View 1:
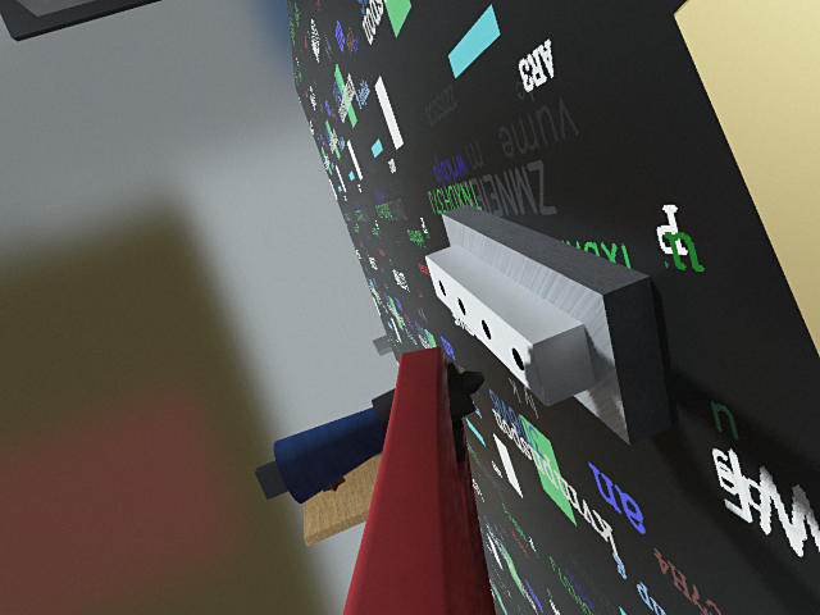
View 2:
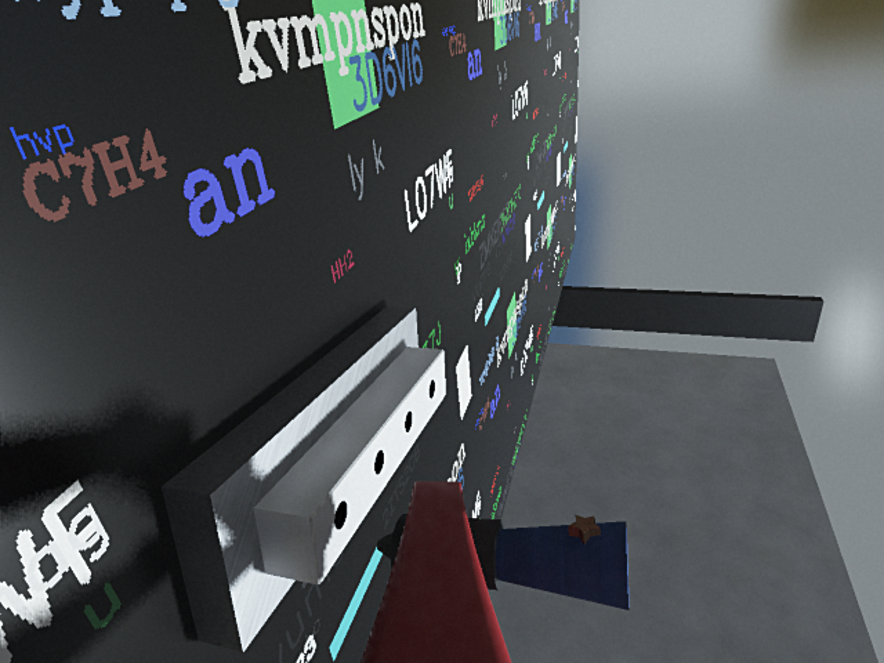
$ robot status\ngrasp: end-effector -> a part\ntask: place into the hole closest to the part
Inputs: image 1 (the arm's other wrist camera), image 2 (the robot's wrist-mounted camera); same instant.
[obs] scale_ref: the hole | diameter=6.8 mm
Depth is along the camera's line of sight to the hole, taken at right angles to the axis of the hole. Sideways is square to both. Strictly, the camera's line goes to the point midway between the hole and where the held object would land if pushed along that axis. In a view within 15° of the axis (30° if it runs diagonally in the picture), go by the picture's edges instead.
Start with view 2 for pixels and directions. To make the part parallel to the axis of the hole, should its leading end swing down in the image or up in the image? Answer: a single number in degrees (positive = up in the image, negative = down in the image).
5

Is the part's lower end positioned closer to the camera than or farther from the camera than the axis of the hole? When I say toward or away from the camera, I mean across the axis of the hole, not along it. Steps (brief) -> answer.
View 2: leading end at [379, 544], hole at [341, 515]
View 1: leading end at [482, 375], hole at [517, 359]
Let g be the gap along the axis, d the offset away from view 2's camera, and s the offset downward in view 2
s ≈ 4.9 mm
In view 2 it looks 9.7 mm out along the axis: 0.91 g + 0.41 d - 0.01 s = 9.7
In view 1 it looks 0.5 mm across the axis (down is positive): -0.96 d - 0.29 s = 0.5
Solving: g = 11.6 mm, d = -2.0 mm
Final answer: closer

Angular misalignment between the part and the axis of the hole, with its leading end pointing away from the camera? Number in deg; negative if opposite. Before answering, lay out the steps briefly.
If it were straight, the part would be seen about 70° from end-on
It's seen about 67° from end-on
Its tail end leans 70 - 67 = 3° closer to the camera, so its leading end points farther from the camera
Final answer: 3
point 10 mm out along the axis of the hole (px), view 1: [484, 373]
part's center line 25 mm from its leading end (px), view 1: [394, 419]
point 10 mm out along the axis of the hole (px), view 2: [379, 521]
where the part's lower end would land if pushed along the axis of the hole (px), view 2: [333, 536]
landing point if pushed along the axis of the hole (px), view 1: [523, 359]

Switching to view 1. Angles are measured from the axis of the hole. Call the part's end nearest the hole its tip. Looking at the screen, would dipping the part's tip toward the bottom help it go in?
Yes

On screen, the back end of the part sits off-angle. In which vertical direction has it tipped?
Down
